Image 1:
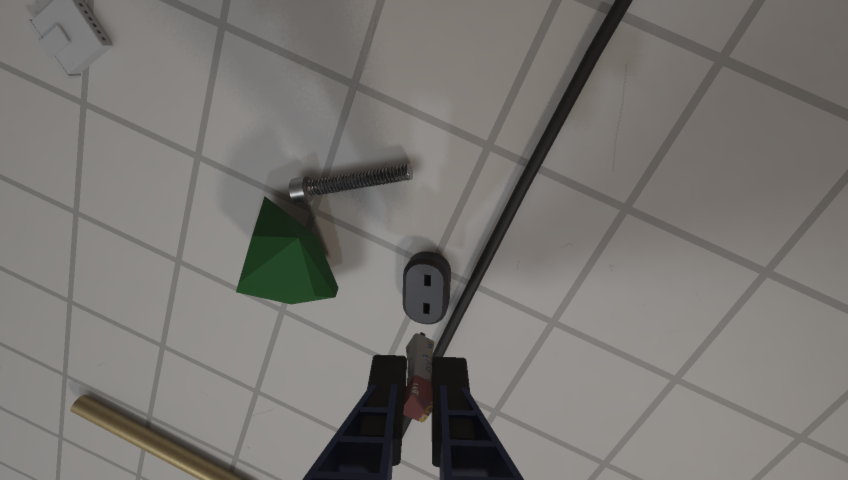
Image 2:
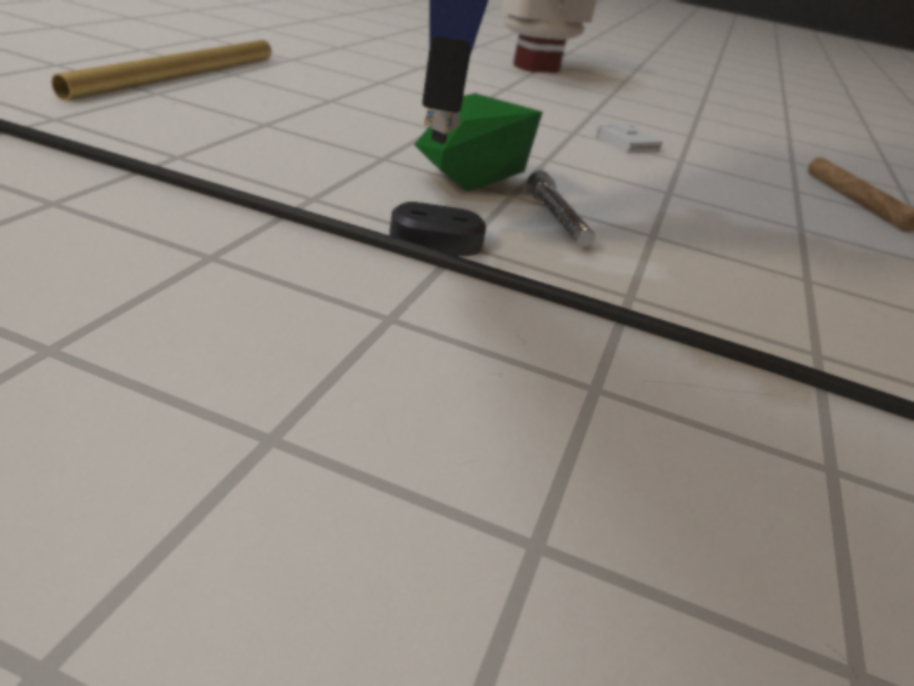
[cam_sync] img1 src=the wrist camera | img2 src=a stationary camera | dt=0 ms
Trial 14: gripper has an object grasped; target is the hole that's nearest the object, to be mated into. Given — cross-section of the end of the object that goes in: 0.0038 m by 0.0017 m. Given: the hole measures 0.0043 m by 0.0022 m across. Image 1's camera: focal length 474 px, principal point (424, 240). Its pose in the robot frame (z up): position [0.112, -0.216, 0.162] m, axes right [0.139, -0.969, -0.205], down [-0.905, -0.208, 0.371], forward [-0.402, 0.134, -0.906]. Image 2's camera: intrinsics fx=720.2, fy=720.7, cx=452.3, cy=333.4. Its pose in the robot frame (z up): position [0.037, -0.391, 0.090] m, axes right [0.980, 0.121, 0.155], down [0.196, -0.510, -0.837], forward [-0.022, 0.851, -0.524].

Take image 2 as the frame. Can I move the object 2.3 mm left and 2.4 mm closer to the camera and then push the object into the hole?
Not yet. That move goes the wrong way. Swing the object's tail end 11° farther from the camera, pivoting on its tip. Roll it 27° counterclockwise, as seen from its tail end. Move the object 2.3 mm left and 2.4 mm farther from the camera. Then slide it straight in.
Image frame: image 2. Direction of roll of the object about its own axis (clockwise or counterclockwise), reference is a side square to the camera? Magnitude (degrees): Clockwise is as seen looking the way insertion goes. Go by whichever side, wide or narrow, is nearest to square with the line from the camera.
Hard to tell from this view: probably between 50° clockwise and 3° clockwise. I'd look again from closer, or from another side.
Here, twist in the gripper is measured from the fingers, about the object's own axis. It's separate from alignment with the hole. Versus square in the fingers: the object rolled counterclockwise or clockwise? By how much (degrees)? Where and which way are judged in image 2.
clockwise, 27°
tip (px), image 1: (420, 336)
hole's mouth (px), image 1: (426, 308)
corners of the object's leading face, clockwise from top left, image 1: (421, 331), (425, 333), (419, 342), (415, 340)
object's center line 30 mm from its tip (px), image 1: (418, 399)
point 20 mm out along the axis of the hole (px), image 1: (414, 338)
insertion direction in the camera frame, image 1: [0.21, -0.37, 0.91]
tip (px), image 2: (438, 141)
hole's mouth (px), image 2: (419, 212)
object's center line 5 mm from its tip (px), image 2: (441, 124)
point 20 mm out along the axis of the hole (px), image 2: (429, 144)
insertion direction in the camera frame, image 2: [-0.16, 0.84, 0.52]
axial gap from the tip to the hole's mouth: 22.1 mm
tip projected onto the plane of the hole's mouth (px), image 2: (427, 217)
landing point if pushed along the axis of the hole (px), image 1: (432, 304)
